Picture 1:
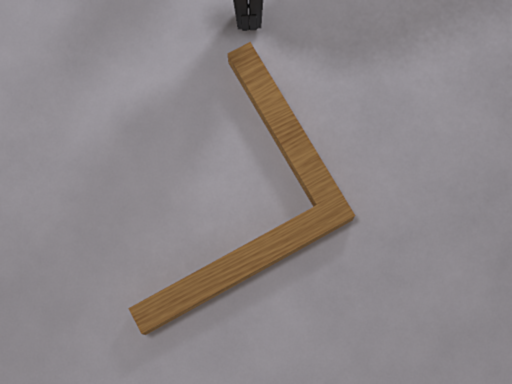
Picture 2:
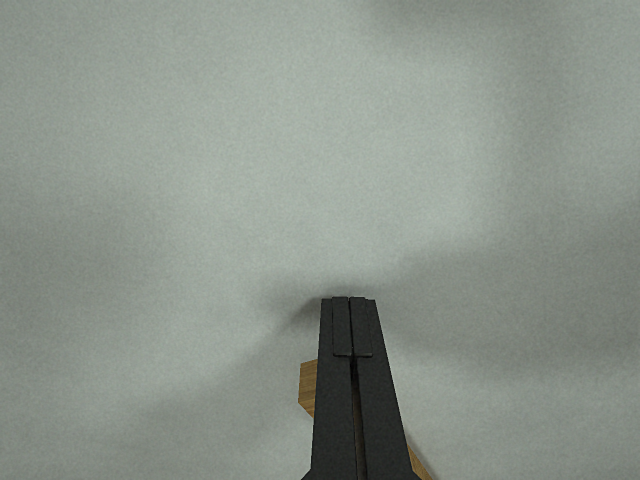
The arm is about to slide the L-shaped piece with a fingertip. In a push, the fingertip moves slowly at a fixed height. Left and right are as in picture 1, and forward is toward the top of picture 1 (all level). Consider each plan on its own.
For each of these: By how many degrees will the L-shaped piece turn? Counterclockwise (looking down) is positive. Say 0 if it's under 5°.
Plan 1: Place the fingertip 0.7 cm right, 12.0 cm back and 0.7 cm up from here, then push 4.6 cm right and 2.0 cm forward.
-13
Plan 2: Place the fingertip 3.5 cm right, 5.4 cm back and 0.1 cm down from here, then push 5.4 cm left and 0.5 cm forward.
19
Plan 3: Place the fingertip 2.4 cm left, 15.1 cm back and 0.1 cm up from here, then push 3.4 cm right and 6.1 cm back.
16
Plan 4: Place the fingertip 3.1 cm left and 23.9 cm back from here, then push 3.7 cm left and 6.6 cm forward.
-29
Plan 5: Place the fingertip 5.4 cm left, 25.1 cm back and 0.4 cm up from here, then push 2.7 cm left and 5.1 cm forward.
-19
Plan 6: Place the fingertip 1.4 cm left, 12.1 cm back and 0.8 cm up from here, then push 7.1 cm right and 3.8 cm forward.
-17
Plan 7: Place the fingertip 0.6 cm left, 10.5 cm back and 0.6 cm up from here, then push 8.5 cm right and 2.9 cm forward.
-29
